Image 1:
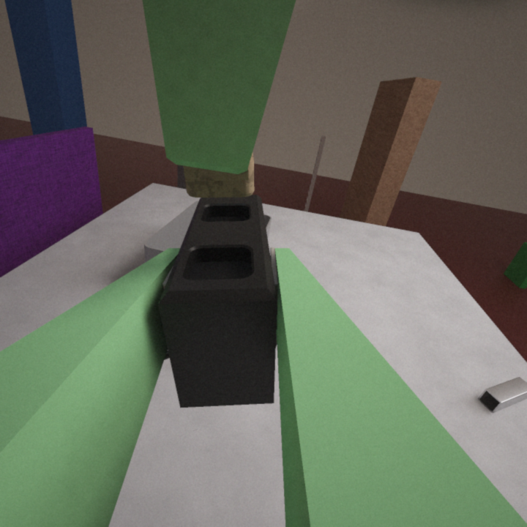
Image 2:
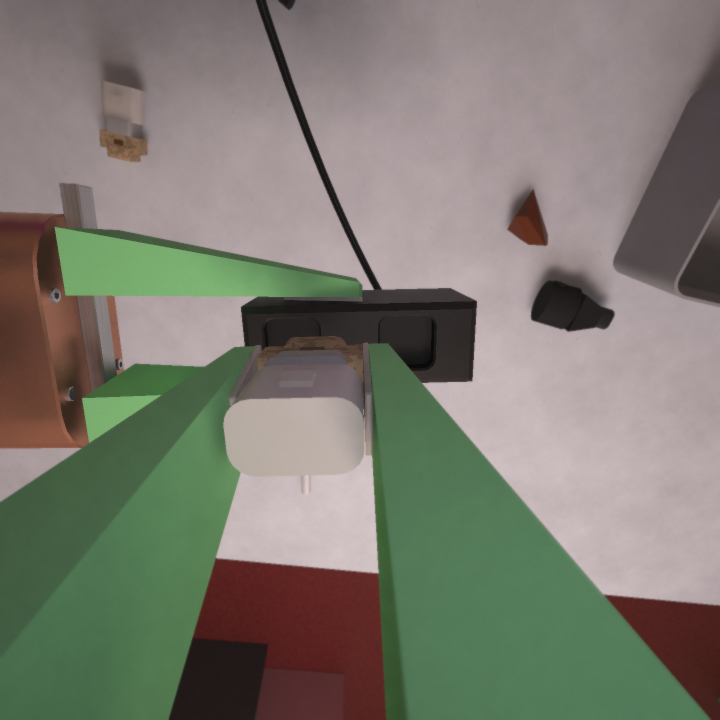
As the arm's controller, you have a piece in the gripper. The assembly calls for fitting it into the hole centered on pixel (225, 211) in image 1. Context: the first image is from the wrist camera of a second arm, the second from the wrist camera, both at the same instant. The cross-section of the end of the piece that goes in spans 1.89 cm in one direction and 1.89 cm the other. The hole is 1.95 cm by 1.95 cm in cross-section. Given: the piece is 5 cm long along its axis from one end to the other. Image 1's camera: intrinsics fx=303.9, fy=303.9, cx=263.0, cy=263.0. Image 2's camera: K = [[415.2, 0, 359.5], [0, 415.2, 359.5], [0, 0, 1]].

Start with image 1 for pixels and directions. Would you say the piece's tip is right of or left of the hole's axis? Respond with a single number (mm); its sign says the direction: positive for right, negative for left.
-0.8
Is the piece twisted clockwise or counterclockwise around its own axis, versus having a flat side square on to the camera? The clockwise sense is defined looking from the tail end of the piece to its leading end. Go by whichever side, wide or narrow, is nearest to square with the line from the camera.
clockwise
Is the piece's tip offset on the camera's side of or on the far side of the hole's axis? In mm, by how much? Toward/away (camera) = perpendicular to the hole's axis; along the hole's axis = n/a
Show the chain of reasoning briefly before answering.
Image 1: leading end at (222, 187), hole at (225, 211)
Image 2: leading end at (317, 365), hole at (407, 343)
Let g be the gap along the axis, d the offset away from image 1's camera, and s the offset to the right in image 1
s ≈ -0.8 mm
In image 1 it looks 7.1 mm out along the axis: 0.94 g + 0.35 d = 7.1
In image 2 it looks -28.1 mm across the axis (right is positive): 0.92 d - 0.39 s = -28.1
Solving: g = 19.1 mm, d = -30.9 mm
So: 30.9 mm to the camera's side
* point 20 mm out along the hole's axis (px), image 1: (222, 162)
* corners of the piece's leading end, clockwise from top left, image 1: (195, 179), (251, 179), (252, 196), (187, 197)
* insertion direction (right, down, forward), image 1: [0.00, 0.86, 0.50]
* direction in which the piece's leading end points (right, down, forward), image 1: [0.00, 0.86, 0.51]
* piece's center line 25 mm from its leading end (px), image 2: (308, 393)
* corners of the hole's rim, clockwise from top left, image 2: (379, 317), (435, 315), (433, 368), (380, 369)
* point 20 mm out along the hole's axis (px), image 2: (415, 358)
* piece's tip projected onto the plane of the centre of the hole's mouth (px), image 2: (321, 349)
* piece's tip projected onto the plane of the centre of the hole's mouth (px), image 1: (225, 244)
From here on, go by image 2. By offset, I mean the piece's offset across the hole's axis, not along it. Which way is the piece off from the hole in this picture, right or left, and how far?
Left, 30.7 mm
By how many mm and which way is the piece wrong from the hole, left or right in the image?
30.7 mm left
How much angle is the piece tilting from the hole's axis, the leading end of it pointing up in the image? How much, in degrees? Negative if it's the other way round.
0
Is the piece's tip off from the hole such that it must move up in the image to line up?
yes
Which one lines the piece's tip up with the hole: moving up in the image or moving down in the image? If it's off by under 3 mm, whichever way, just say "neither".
neither
